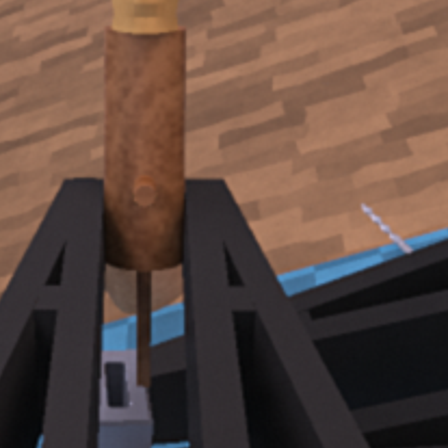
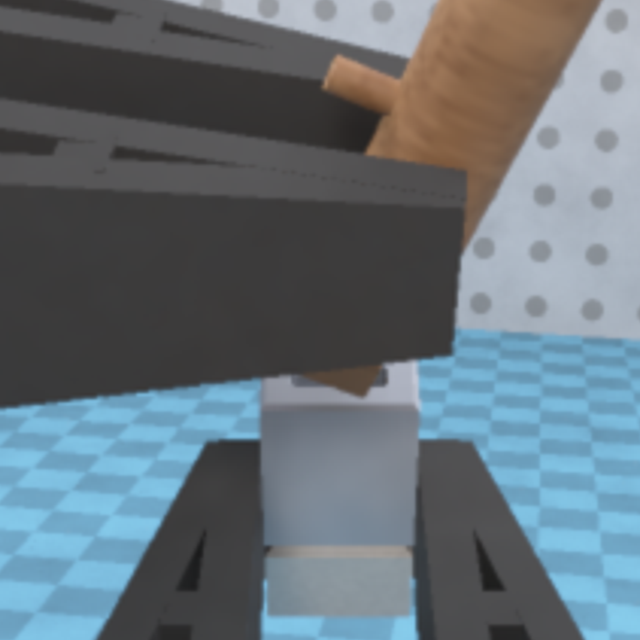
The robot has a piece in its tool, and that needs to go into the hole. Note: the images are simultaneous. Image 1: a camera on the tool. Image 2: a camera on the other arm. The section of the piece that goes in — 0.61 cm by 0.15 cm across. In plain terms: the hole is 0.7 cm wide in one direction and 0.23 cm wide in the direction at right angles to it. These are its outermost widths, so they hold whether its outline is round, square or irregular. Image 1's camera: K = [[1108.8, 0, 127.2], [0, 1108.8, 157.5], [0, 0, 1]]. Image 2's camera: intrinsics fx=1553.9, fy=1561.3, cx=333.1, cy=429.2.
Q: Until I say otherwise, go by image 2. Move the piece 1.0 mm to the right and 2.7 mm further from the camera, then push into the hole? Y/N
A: No. Tilt the piece's rear end 21.6° to the left, pivoting on its tip. Roll it 5.4° anticlockwise, as seen from its rear end. Then make that move, and guide it straight in.
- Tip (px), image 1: [143, 375]
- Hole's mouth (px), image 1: [116, 384]
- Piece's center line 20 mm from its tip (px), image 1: [144, 195]
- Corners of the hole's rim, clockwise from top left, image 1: [104, 361], [125, 361], [130, 407], [108, 407]
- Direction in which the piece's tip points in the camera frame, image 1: [0.00, 0.98, 0.20]
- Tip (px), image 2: [325, 378]
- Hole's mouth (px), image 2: [339, 376]
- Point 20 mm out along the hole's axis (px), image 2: [340, 136]
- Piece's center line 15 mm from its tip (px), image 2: [410, 212]
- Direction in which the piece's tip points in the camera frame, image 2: [-0.37, 0.69, 0.62]
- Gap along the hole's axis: 2.1 mm
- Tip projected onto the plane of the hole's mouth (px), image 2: [325, 401]
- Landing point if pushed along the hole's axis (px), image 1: [142, 389]
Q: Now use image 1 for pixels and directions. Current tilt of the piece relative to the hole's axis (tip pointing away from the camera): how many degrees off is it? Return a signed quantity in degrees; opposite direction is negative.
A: -21.4
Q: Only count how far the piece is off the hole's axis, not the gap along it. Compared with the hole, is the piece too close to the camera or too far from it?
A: Too close
